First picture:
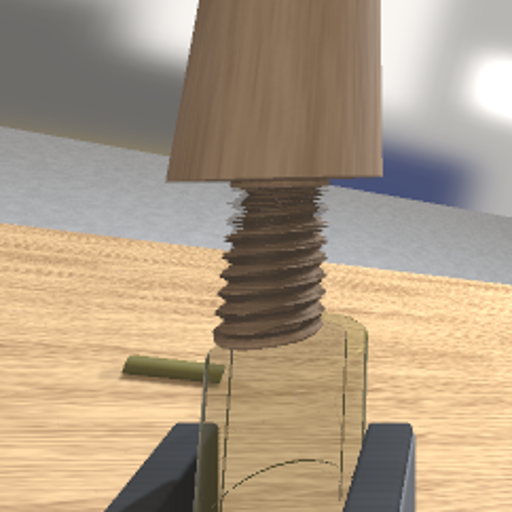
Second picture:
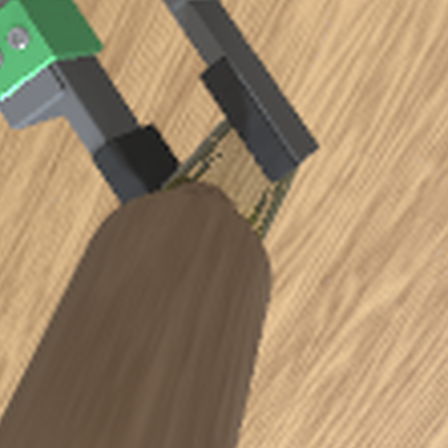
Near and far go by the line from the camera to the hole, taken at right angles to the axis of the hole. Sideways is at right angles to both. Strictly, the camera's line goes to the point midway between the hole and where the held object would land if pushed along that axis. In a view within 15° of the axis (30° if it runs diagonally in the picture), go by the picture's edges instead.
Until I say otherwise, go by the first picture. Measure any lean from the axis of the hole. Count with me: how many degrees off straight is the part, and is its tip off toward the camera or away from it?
8 degrees, toward the camera.
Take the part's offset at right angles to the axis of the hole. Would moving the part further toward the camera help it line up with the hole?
No
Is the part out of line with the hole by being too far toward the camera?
Yes
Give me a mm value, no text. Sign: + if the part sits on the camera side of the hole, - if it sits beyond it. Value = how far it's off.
1.9
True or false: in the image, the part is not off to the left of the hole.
False
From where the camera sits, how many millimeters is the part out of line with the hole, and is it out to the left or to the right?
3.1 mm, to the left
